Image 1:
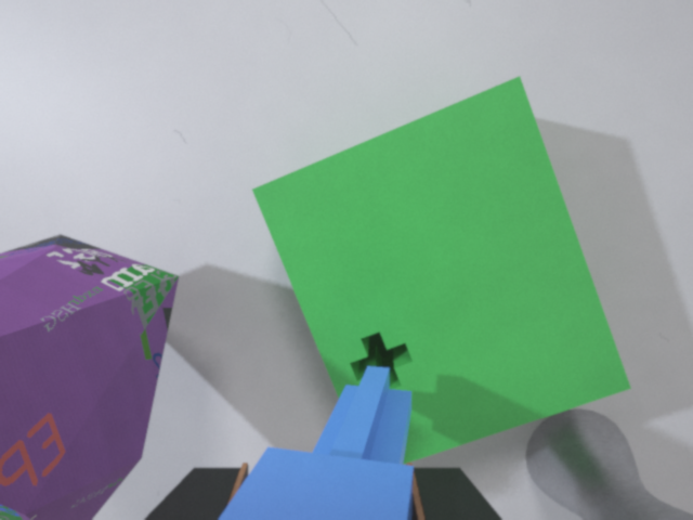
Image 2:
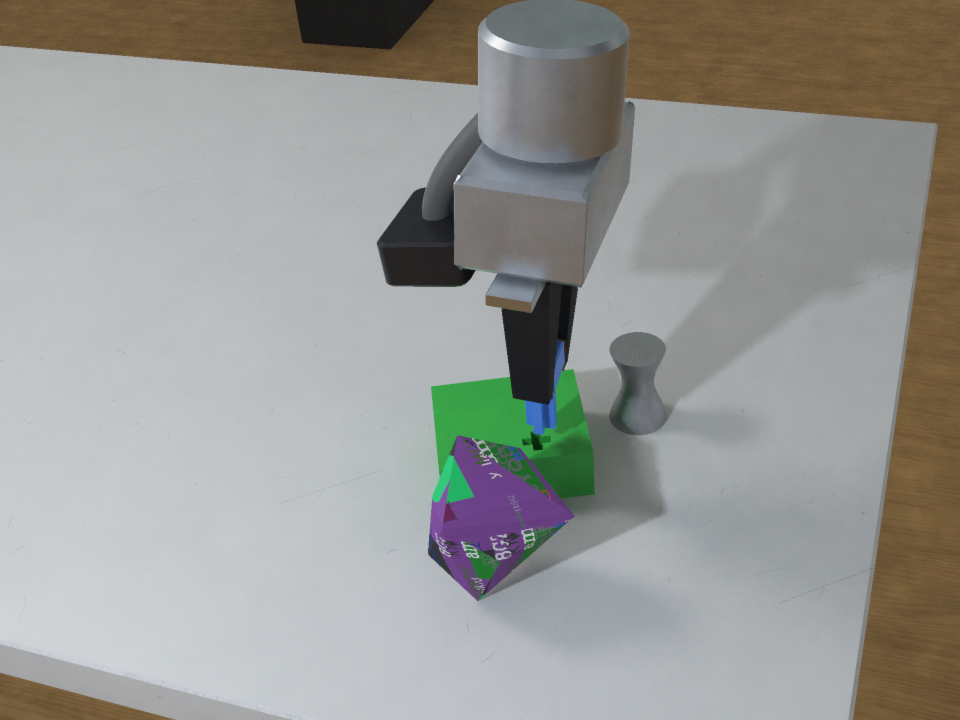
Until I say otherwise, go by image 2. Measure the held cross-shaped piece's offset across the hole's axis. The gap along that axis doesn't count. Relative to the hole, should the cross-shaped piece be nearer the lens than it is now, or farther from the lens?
Farther
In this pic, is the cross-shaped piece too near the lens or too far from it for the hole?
Too near
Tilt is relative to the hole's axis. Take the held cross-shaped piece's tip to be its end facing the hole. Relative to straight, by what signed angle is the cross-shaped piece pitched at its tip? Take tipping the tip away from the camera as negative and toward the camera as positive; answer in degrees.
-9°
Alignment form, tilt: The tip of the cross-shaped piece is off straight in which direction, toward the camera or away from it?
The tip is off straight by 9° away from the camera.
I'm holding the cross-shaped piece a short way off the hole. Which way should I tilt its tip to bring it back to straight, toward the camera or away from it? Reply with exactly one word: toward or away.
toward
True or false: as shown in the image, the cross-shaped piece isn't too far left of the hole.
True
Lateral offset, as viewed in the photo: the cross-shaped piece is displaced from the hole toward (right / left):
Right
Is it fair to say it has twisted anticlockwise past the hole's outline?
No
